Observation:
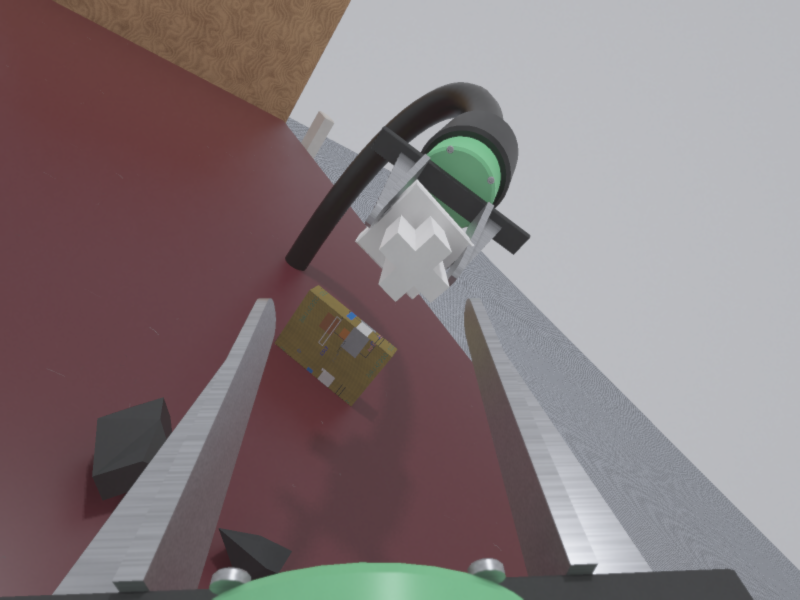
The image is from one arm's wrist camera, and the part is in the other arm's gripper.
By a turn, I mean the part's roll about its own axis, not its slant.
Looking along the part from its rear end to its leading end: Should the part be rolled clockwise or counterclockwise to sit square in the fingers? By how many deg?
clockwise, 12°

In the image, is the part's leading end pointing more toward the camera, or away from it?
toward

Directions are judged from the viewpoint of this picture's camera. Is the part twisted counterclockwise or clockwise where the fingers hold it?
clockwise

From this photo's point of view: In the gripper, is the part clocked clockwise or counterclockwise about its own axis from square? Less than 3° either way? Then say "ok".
clockwise
